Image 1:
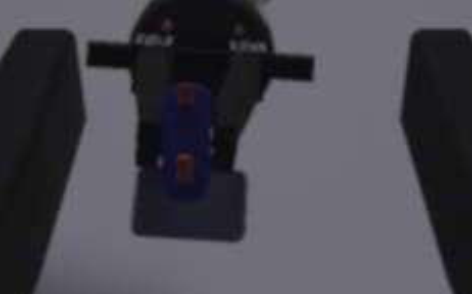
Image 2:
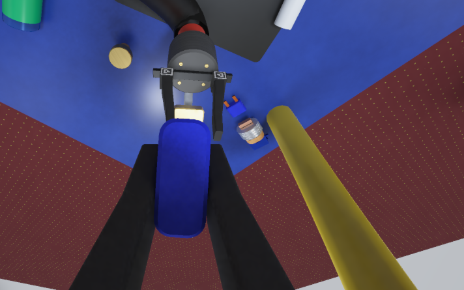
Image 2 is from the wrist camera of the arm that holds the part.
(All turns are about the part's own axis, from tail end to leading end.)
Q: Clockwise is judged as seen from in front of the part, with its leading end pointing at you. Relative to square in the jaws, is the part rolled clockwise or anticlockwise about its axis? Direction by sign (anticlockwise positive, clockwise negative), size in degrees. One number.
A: +3
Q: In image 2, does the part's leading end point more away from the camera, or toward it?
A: Away
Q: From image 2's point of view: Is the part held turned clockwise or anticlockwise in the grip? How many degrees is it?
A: 3° clockwise
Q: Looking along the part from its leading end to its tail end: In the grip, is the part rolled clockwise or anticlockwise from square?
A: Anticlockwise
